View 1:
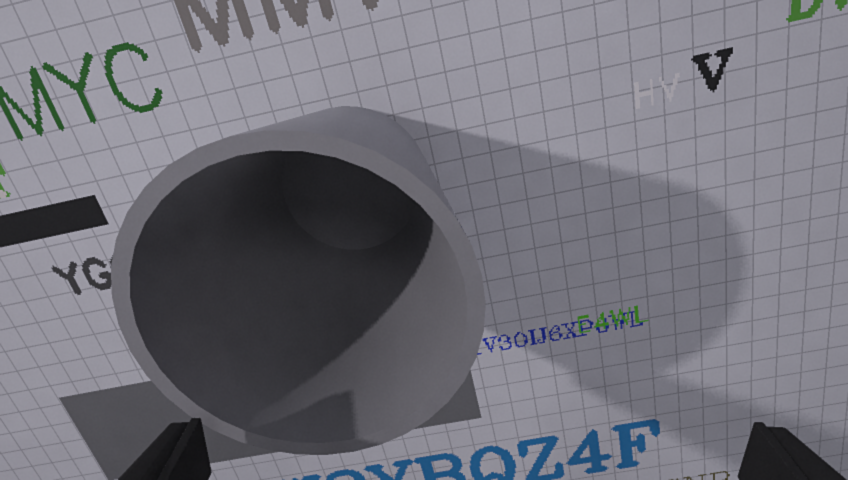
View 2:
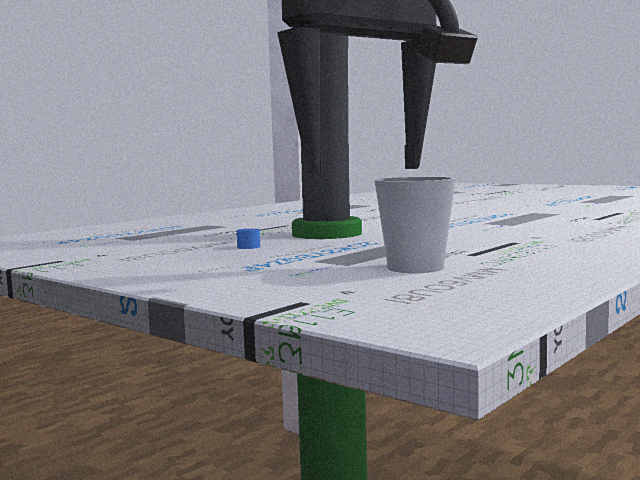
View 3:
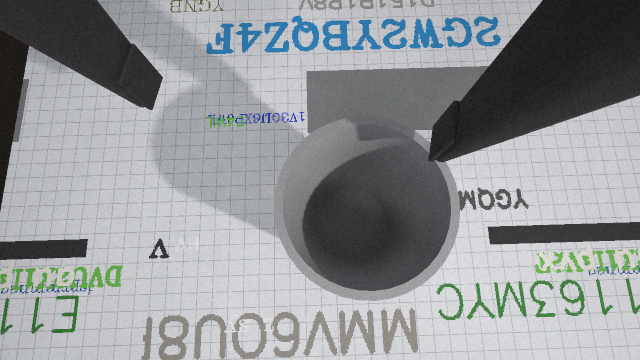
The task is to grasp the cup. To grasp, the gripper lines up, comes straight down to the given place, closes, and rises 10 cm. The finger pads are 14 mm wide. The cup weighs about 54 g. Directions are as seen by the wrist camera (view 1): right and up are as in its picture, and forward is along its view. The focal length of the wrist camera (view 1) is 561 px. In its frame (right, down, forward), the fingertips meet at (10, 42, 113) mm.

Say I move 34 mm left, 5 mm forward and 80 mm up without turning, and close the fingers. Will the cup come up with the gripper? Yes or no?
No

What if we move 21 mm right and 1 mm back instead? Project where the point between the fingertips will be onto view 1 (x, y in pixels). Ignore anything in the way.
(579, 448)

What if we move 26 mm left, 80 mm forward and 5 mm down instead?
(377, 377)

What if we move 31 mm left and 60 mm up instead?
(322, 149)

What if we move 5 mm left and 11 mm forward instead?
(445, 428)

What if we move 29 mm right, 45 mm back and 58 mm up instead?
(751, 107)

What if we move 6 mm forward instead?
(472, 435)

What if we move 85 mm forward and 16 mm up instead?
(453, 311)

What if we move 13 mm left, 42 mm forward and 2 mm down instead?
(415, 396)
